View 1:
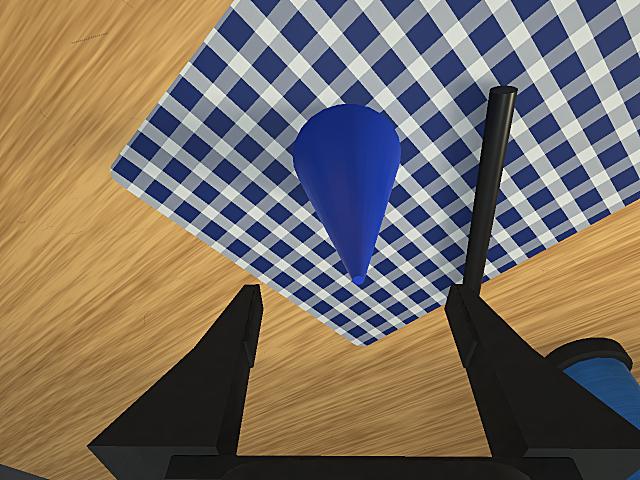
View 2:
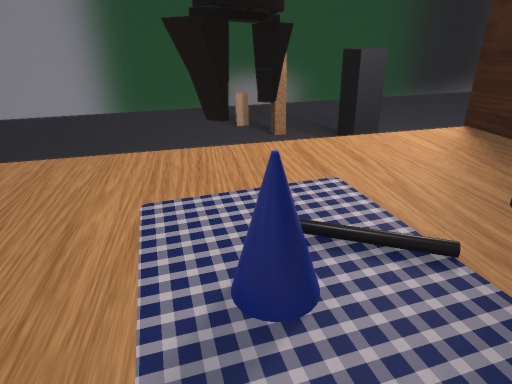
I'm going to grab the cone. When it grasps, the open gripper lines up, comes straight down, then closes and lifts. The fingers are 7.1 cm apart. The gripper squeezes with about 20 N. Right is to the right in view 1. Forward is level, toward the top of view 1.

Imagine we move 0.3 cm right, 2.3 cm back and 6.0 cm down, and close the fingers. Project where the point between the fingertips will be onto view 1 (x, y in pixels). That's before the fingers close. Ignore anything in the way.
[350, 244]

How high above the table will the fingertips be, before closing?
10.4 cm

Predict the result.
It's held firmly, and lifts cleanly.

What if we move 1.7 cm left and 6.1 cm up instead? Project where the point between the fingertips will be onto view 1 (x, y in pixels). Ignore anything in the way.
[302, 473]

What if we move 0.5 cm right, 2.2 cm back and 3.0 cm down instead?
[357, 282]

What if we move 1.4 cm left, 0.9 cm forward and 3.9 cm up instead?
[314, 375]

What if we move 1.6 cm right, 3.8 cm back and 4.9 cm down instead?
[373, 279]

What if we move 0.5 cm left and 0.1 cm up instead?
[340, 298]

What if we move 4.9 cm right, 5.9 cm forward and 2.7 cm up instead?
[593, 206]

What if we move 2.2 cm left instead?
[297, 295]
